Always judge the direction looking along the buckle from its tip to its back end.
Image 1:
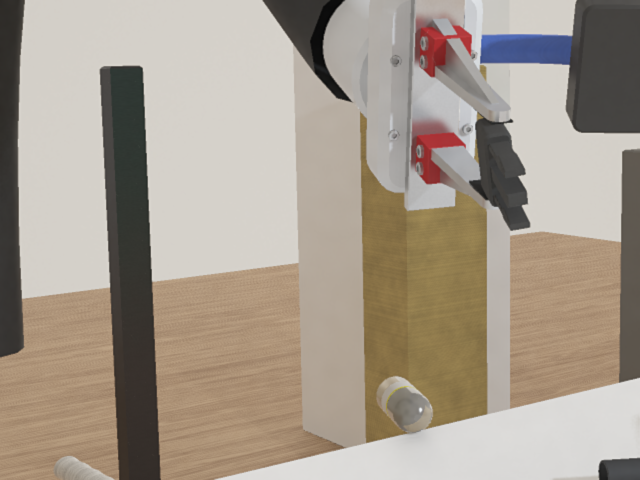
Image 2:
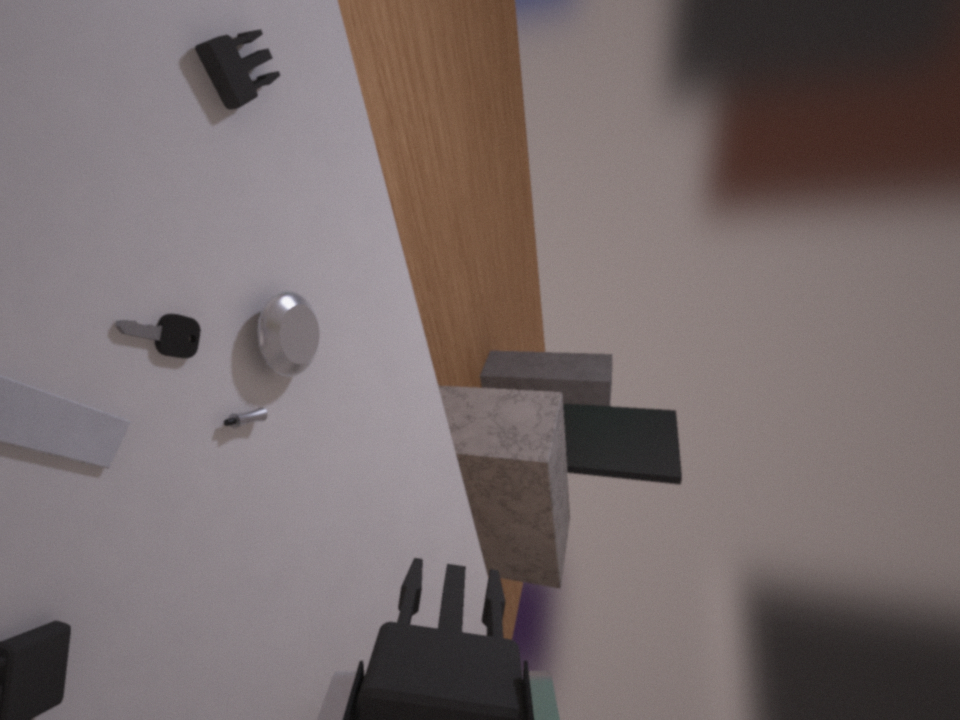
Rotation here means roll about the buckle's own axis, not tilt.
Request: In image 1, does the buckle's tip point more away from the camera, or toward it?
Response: toward
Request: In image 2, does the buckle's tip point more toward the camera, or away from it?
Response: away
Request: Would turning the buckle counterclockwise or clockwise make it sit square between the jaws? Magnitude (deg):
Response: clockwise, 9°
